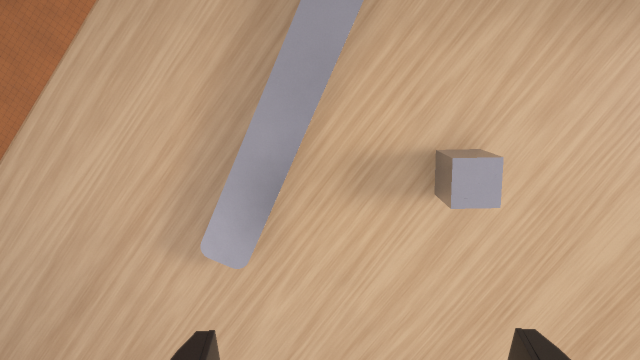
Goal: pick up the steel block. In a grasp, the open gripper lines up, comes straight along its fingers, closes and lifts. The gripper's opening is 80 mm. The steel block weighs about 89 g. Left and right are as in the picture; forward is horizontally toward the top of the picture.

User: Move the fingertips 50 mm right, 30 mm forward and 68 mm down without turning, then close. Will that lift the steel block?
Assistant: Yes.

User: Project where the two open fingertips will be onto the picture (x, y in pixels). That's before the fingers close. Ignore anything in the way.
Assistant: (375, 187) and (568, 185)

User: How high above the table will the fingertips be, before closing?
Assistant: 23 mm

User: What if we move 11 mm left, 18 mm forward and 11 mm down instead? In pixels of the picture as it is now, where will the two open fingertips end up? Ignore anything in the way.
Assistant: (187, 271) and (462, 268)

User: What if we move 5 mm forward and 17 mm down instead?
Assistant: (230, 301) and (488, 299)
